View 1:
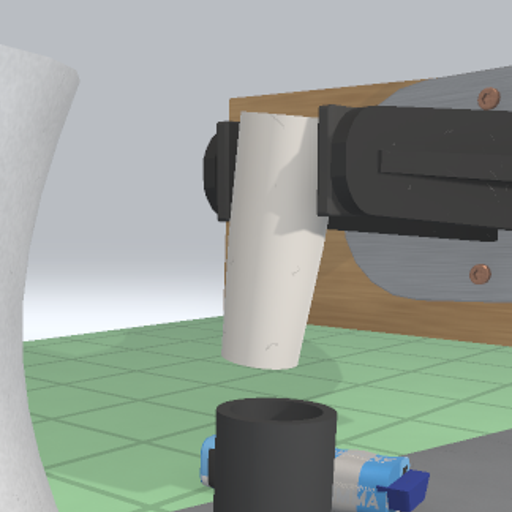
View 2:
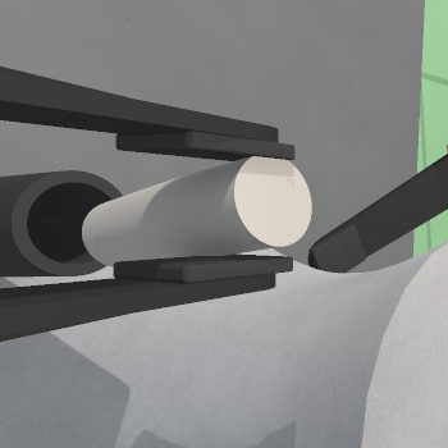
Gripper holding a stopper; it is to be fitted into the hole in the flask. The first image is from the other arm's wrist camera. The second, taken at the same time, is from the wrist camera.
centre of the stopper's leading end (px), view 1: [259, 358]
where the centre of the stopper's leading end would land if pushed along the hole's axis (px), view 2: [88, 235]
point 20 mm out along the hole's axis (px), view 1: [281, 285]
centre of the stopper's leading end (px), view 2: [119, 234]
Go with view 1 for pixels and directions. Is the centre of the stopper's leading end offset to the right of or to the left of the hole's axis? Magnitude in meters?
0.0030 m left
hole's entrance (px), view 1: [276, 410]
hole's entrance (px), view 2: [76, 223]
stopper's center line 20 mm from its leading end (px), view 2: [200, 216]
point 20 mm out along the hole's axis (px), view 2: [154, 219]
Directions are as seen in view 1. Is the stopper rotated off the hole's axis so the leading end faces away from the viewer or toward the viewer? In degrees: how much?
5° away
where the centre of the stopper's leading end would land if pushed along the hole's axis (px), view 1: [257, 409]
